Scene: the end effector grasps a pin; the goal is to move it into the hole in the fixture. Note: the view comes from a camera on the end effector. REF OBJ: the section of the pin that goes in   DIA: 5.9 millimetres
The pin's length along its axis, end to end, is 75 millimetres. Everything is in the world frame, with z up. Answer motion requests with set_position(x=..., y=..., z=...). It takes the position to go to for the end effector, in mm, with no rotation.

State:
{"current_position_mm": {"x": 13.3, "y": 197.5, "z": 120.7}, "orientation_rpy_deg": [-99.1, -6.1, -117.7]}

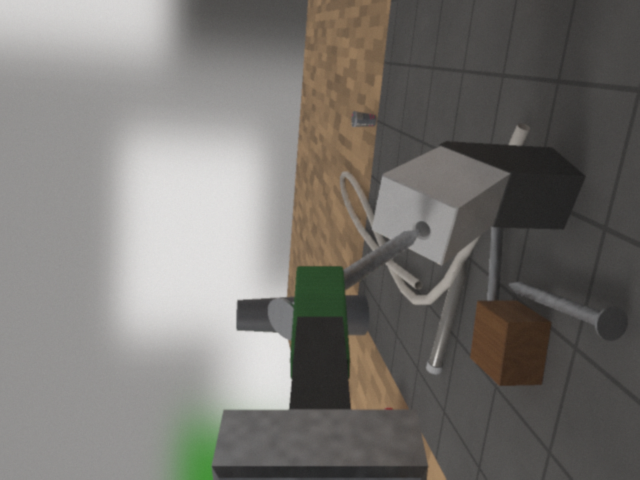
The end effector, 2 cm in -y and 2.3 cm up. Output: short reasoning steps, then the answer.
Now at {"x": 13.3, "y": 197.5, "z": 120.7}
Move by {"x": 0.0, "y": -20.0, "z": 23.0}
x: 13.3 + 0.0 = 13.3
y: 197.5 - 20.0 = 177.5
z: 120.7 + 23.0 = 143.7
Answer: set_position(x=13.3, y=177.5, z=143.7)
